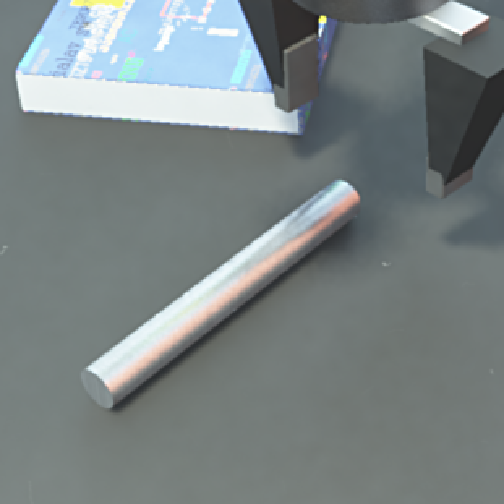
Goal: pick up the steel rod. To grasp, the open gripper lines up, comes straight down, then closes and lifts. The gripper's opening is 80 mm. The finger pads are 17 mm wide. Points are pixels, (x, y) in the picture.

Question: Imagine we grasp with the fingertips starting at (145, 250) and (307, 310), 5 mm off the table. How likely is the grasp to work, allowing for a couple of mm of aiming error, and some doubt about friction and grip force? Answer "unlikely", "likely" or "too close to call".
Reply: likely
